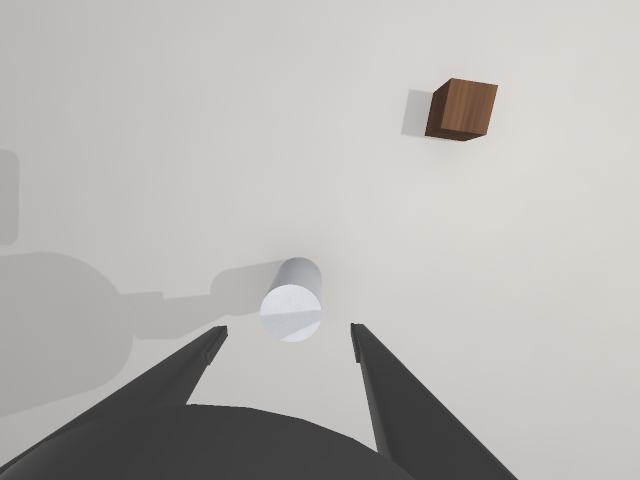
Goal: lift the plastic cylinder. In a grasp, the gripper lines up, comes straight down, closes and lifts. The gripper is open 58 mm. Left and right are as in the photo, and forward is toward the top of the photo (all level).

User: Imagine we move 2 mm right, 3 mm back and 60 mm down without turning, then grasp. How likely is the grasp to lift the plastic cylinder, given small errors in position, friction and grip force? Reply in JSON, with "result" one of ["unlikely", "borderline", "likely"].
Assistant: {"result": "likely"}
